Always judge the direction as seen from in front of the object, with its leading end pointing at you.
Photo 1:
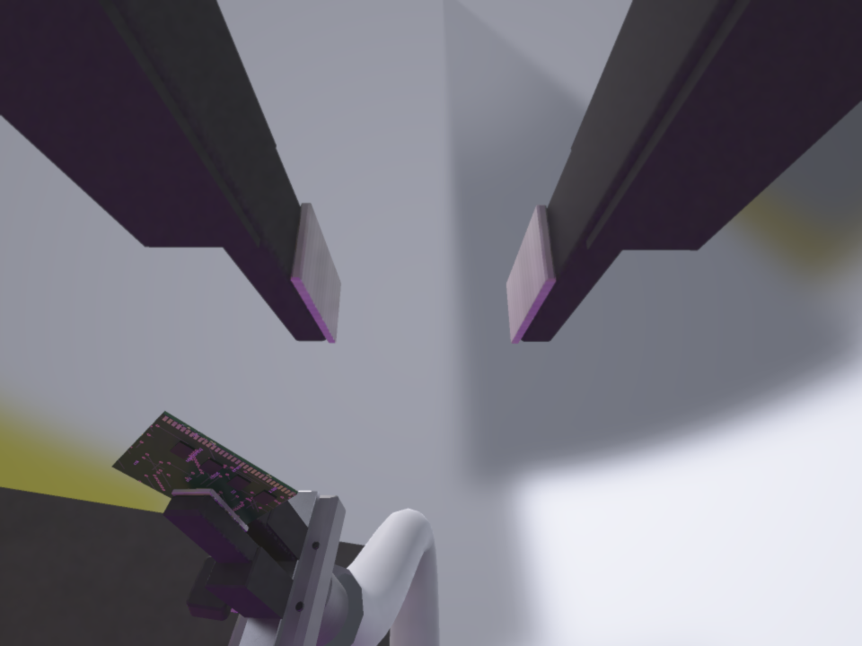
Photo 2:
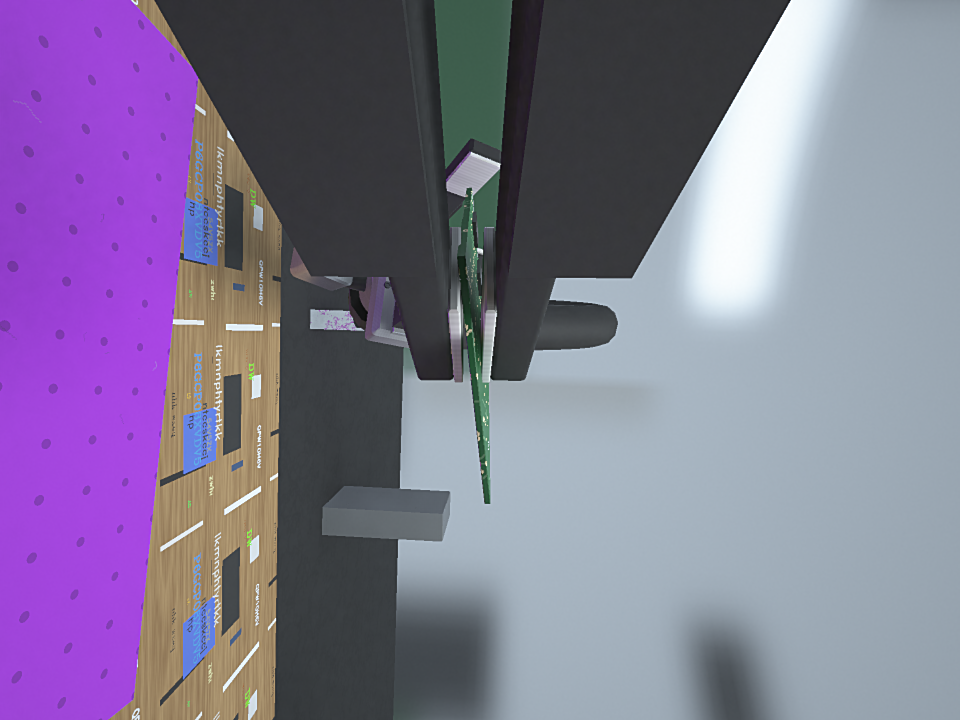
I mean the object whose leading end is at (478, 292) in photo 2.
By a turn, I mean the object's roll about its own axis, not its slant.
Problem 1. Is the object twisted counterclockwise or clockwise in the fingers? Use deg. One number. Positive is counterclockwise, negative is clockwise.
-5

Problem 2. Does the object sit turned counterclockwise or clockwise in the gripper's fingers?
clockwise
